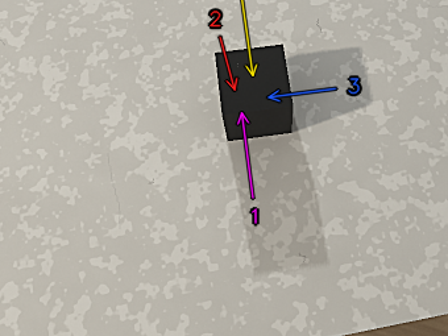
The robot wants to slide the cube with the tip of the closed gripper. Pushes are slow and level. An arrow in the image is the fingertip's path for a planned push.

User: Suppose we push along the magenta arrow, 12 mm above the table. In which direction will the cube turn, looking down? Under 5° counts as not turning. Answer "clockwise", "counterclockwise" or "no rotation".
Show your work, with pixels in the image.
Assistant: The push goes from (252, 198) to (241, 112).
In the image, it goes mostly up.
The center of mass is at (254, 94). Projected to the push's height, it's at (254, 99).
The push's line passes left of the center of mass.
Pushing up, left of the center of mass, turns it clockwise.
Answer: clockwise
